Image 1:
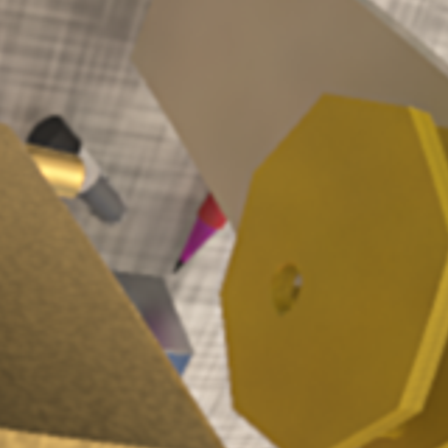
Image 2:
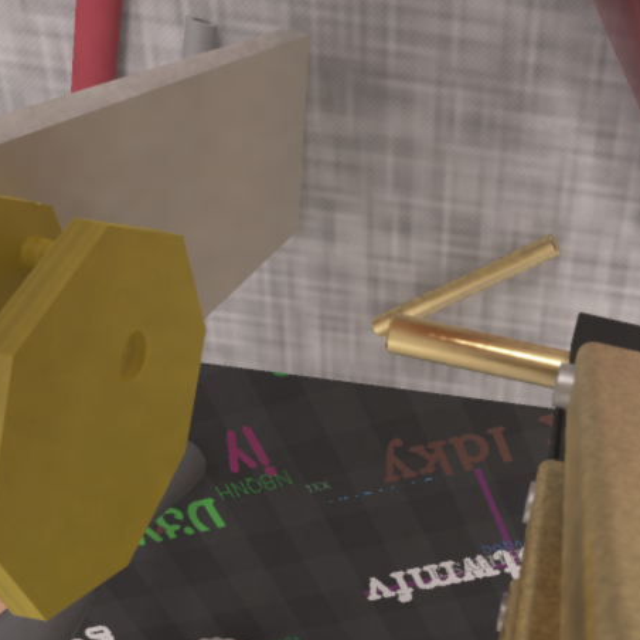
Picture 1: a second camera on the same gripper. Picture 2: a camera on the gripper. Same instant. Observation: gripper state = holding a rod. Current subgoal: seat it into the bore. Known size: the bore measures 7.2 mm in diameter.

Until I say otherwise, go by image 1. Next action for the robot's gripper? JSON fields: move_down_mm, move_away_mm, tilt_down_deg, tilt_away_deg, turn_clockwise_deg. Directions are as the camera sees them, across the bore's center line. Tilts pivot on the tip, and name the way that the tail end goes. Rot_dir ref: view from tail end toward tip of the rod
{"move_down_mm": 9.7, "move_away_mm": -18.8, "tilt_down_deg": 0, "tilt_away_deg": 0, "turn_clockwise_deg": 0}
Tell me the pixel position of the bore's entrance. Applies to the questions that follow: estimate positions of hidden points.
(284, 287)
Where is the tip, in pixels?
(77, 177)
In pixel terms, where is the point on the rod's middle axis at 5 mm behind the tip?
(48, 171)
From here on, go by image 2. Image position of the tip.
(390, 331)
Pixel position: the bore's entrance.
(135, 357)
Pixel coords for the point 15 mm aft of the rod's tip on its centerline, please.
(481, 352)
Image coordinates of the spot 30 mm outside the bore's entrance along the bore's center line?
(355, 404)
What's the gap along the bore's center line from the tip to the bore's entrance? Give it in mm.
30 mm
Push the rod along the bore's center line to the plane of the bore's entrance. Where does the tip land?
(203, 290)
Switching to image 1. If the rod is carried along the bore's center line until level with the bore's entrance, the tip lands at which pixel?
(235, 213)
